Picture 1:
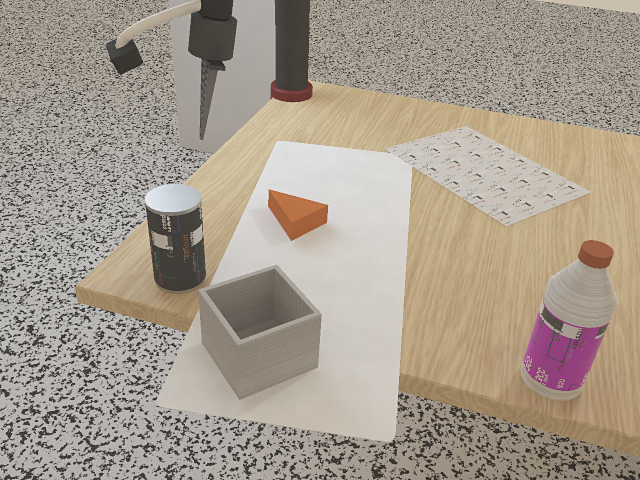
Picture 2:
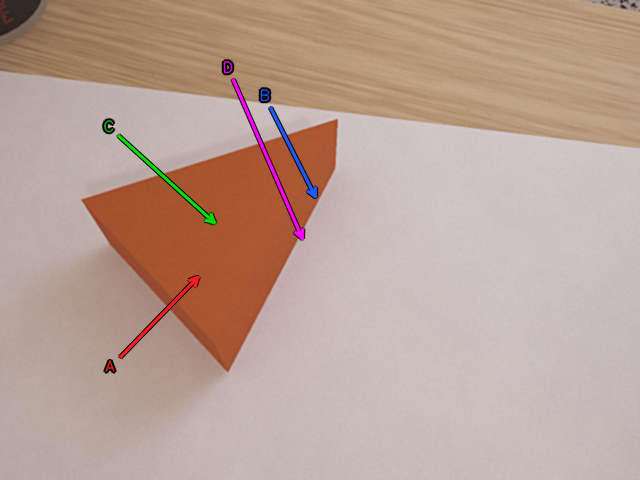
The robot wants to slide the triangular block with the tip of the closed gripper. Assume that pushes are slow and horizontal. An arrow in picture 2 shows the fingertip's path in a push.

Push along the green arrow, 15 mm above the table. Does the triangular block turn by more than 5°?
No.
